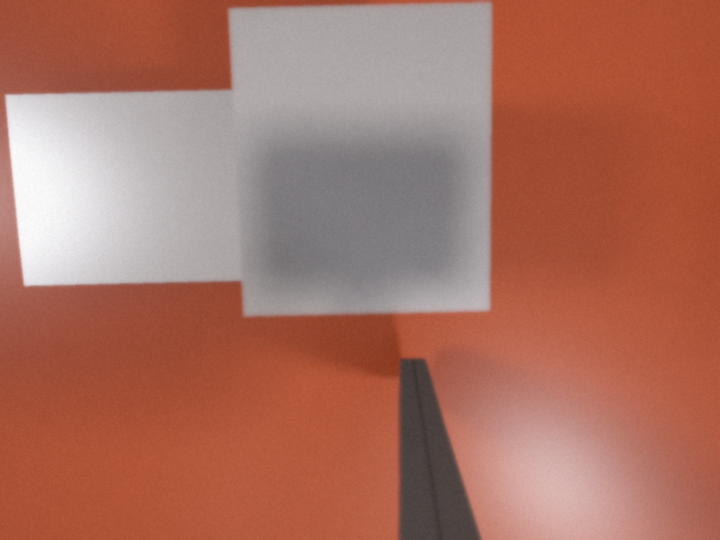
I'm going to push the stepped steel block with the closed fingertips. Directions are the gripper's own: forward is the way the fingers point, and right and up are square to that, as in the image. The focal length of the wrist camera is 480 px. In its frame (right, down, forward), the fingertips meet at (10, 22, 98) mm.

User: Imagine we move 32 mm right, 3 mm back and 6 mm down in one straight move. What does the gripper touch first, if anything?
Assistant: Nothing

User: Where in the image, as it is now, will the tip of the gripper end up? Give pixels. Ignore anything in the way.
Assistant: (564, 406)
